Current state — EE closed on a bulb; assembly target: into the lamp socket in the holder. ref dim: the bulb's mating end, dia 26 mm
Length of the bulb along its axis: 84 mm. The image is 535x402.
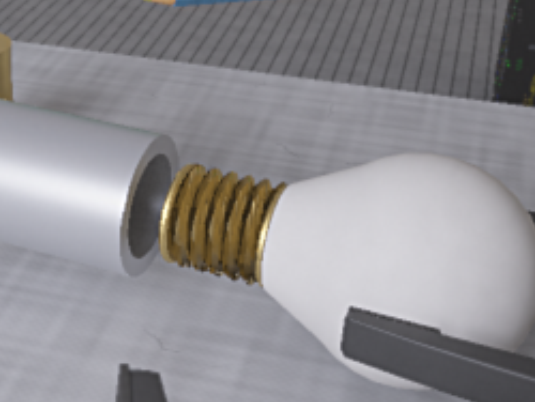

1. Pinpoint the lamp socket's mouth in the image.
x=150, y=206

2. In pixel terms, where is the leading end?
x=177, y=212

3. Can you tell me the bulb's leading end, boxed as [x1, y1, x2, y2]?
[158, 165, 196, 258]

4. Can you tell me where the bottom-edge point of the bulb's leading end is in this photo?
x=166, y=259

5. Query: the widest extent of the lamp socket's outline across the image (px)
108 px

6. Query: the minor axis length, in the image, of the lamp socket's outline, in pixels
36 px

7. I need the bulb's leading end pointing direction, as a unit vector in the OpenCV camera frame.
[-0.88, -0.22, 0.42]

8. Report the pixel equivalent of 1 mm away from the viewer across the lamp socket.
1.4

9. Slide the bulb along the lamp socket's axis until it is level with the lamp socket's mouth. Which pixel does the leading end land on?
x=150, y=205

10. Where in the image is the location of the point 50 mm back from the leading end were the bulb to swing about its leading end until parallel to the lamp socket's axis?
x=383, y=262
